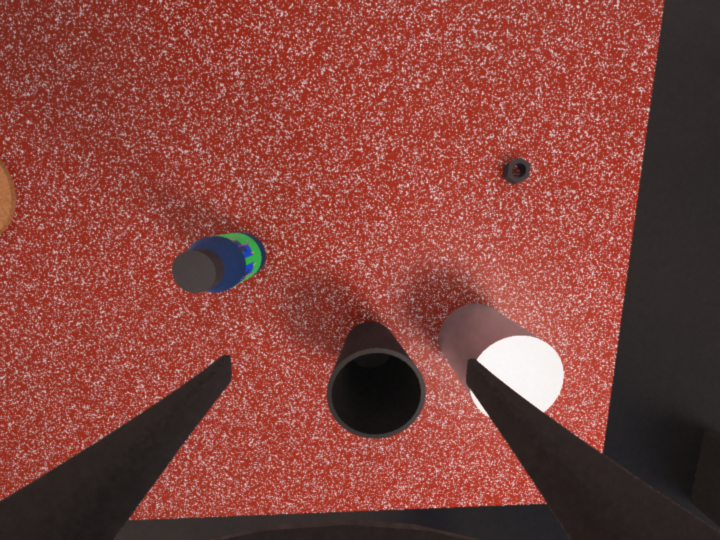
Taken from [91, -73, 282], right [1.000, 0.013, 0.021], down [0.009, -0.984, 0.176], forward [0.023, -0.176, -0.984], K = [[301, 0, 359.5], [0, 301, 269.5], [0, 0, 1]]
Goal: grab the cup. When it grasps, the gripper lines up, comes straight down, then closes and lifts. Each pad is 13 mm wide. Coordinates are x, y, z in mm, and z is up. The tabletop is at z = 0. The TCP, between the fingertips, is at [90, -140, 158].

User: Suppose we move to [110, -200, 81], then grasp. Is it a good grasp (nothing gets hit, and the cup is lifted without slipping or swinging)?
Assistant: Yes.

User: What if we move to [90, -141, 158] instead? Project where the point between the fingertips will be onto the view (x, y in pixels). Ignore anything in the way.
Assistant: [350, 371]

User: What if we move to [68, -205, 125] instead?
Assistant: [311, 442]
